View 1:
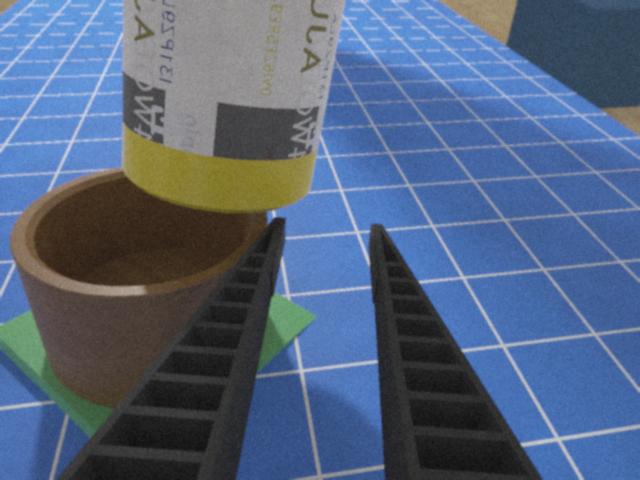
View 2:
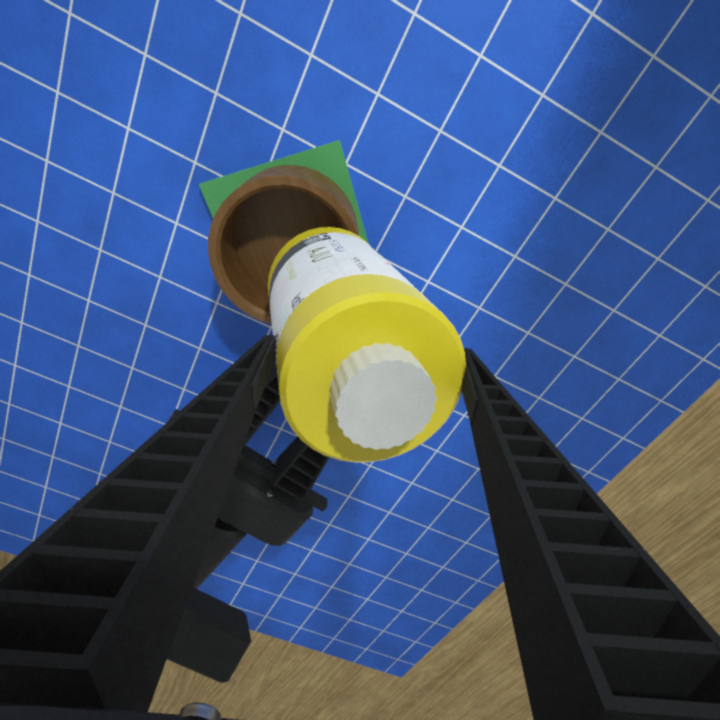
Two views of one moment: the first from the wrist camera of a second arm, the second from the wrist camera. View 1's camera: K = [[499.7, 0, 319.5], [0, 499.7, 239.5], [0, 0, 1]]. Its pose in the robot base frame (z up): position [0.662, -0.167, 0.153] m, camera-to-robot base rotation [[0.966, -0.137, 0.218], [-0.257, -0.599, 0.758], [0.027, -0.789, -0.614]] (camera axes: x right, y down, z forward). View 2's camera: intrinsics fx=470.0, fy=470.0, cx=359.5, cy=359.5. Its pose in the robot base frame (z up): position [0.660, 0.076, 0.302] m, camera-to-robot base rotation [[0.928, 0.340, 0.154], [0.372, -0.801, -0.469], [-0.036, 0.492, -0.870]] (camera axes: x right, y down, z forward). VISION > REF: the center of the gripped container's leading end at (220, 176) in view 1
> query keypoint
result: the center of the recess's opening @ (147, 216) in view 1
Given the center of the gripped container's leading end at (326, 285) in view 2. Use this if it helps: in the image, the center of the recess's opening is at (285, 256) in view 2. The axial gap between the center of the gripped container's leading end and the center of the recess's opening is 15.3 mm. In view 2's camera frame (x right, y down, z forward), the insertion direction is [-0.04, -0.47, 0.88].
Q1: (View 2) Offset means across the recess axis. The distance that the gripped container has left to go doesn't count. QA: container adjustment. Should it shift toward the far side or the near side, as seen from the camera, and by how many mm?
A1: Near side, 5.6 mm
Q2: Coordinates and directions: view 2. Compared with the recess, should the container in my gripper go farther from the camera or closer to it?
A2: It should go closer to the camera.
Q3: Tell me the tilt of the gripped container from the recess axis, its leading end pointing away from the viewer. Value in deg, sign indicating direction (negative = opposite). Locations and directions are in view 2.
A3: 4.9
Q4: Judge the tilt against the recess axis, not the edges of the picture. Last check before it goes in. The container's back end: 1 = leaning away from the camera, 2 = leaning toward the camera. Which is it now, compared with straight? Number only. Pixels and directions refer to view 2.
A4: 2
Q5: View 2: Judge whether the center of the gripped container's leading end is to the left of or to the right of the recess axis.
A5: Right
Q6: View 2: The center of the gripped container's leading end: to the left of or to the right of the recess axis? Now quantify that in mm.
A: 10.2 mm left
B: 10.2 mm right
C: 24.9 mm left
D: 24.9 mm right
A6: D
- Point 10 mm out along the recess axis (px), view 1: (143, 191)
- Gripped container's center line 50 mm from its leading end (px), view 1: (235, 18)
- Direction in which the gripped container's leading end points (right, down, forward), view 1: [-0.18, 0.88, 0.44]
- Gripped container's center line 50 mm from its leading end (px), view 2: (343, 318)
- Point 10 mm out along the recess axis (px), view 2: (283, 262)
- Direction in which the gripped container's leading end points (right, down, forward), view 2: [-0.20, -0.43, 0.88]
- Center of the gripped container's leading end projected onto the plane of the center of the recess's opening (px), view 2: (327, 276)
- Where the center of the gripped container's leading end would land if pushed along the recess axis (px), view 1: (221, 214)
